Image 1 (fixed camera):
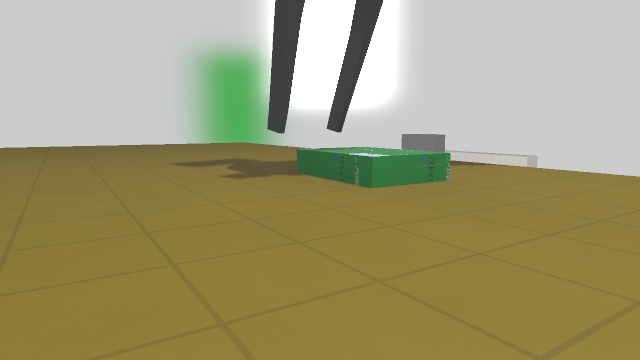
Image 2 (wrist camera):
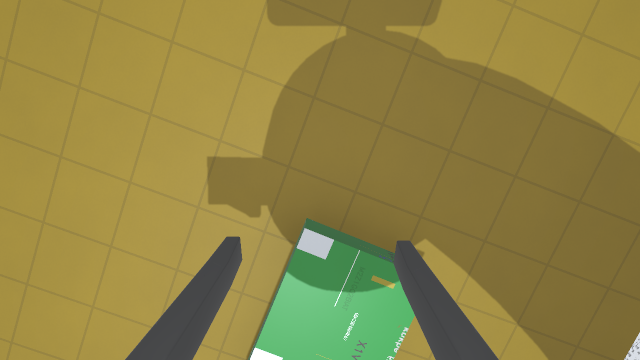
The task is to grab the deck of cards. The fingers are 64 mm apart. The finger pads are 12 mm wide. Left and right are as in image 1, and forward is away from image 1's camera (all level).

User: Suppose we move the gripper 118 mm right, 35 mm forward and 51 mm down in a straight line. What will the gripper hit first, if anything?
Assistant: The deck of cards
